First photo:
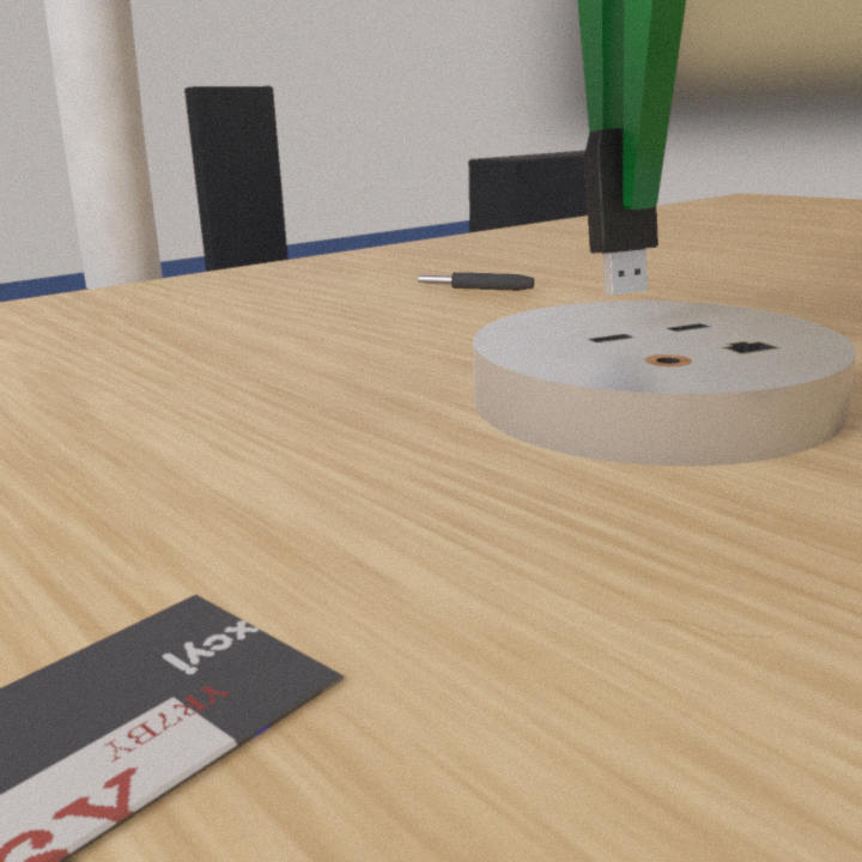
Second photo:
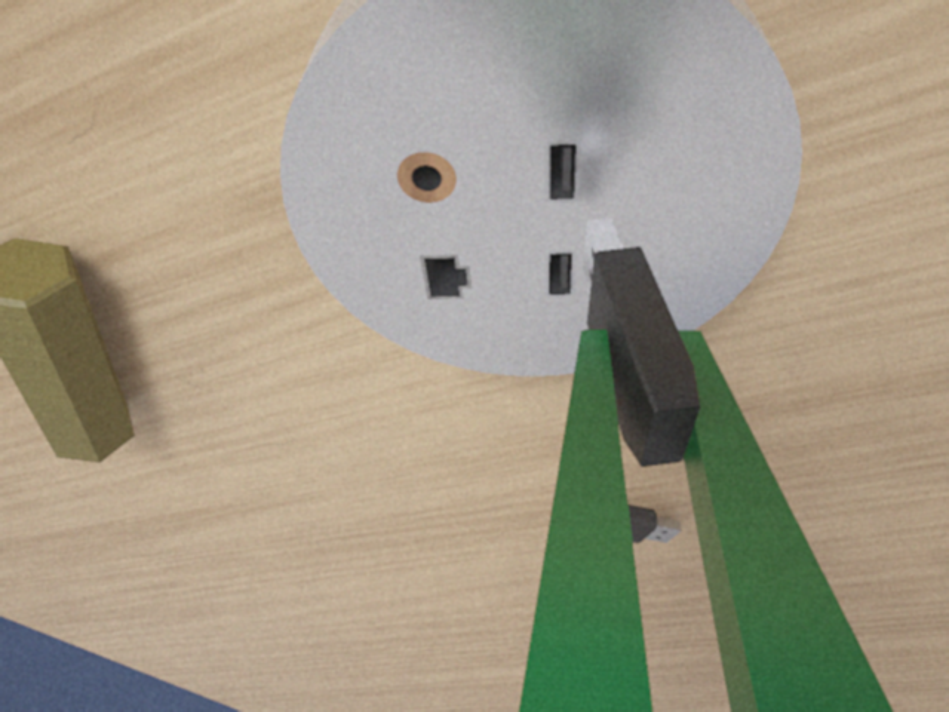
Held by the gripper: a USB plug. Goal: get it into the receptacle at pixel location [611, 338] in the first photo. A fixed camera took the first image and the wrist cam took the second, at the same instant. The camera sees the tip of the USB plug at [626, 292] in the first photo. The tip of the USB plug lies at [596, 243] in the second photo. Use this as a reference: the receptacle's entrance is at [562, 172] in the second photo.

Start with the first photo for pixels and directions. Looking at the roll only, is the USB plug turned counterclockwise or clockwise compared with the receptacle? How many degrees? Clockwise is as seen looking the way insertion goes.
Clockwise, 2°
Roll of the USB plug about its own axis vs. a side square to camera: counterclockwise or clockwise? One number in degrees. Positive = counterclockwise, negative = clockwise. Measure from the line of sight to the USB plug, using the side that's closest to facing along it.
+32
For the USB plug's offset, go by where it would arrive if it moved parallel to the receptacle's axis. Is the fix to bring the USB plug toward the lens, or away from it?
Toward the lens, 9.9 mm.
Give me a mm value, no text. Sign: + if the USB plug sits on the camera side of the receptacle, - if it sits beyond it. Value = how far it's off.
-9.9
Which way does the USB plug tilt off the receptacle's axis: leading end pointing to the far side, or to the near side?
Near side
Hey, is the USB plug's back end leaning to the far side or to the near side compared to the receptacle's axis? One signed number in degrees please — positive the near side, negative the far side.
-8
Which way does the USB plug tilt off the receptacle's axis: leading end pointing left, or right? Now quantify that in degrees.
Right, 5°
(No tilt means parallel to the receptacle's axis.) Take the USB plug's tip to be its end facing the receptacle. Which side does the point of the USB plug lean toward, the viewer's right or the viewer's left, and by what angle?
The viewer's right, 5°
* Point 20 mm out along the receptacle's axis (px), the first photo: [613, 267]
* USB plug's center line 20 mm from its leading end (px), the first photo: [622, 222]
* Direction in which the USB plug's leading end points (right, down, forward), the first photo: [0.10, 0.98, 0.19]
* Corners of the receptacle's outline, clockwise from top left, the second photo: [549, 144], [576, 143], [574, 199], [549, 200]
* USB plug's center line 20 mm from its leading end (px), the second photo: [623, 317]
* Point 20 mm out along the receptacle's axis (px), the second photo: [567, 239]
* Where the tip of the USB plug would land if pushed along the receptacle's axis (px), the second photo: [592, 207]
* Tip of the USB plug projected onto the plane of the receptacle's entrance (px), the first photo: [624, 330]
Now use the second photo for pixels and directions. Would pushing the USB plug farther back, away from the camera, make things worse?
Yes
